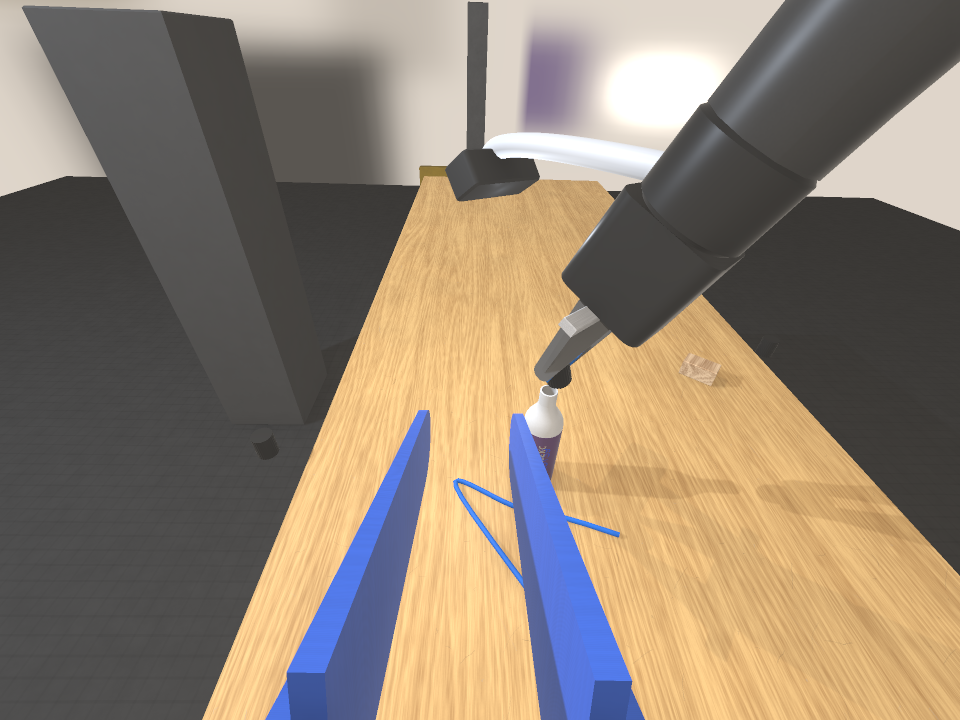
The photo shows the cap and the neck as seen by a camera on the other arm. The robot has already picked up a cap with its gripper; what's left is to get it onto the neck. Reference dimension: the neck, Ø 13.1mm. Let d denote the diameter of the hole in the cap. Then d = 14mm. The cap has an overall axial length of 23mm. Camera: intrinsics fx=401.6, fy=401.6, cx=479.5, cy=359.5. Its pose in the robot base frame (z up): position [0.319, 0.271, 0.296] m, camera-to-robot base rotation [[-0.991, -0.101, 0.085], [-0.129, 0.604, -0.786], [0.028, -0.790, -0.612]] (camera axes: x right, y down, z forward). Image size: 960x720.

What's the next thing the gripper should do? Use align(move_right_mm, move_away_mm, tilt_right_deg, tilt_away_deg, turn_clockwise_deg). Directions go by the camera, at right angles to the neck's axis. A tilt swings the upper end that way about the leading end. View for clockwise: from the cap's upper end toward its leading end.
align(-5.0, 2.5, 13, 15, 0)
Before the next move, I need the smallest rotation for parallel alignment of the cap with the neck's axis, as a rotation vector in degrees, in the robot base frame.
[12, -15, 0]
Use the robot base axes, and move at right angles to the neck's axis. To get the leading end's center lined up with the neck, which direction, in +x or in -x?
+x
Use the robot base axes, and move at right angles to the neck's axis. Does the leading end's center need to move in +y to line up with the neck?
No
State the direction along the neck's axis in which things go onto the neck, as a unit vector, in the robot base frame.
[0.00, 0.00, -1.00]
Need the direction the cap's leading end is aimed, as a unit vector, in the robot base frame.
[-0.26, -0.21, -0.94]
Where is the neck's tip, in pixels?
(549, 390)
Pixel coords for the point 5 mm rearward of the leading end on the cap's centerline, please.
(557, 374)
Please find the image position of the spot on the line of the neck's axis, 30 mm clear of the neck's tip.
(555, 358)
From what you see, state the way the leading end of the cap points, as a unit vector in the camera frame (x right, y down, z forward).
[0.26, 0.64, 0.72]
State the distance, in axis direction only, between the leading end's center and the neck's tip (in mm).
14.7
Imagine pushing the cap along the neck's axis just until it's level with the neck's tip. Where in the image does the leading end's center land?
(555, 394)
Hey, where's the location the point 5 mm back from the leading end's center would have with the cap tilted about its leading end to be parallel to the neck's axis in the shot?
(559, 373)
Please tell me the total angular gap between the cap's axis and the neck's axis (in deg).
20
